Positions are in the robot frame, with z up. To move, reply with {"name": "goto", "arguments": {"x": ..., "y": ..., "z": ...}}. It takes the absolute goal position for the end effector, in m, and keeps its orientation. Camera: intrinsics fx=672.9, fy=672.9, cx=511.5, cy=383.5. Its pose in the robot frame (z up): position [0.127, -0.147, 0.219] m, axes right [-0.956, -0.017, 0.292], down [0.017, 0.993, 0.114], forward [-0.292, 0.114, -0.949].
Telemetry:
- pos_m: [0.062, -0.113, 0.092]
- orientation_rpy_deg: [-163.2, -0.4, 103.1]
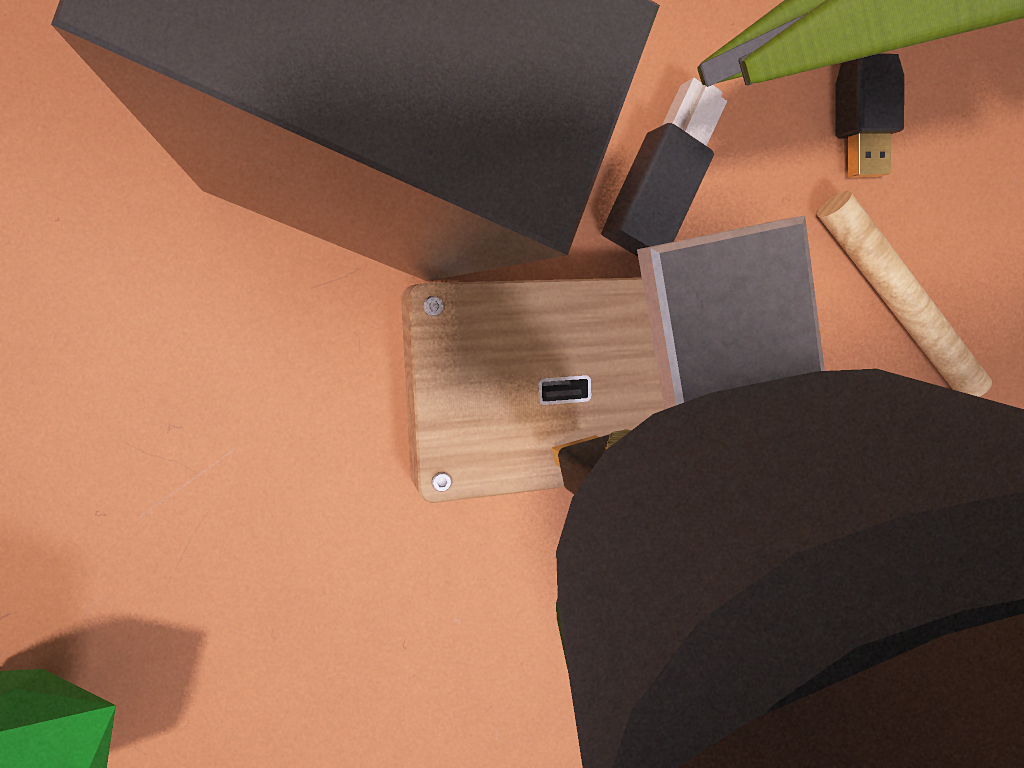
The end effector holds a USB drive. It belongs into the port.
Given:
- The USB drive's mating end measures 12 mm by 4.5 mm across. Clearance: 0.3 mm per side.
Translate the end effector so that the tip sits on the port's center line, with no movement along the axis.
{"name": "goto", "arguments": {"x": 0.062, "y": -0.127, "z": 0.092}}
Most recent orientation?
[-163.2, -0.4, 103.1]
